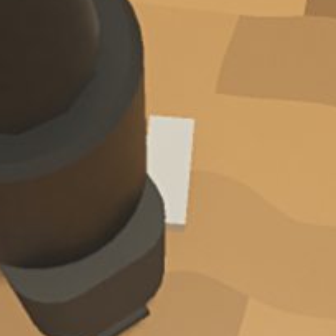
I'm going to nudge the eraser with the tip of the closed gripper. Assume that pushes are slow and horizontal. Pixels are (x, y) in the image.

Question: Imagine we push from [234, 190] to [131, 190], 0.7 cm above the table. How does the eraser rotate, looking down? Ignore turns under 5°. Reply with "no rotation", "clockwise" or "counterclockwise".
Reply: clockwise
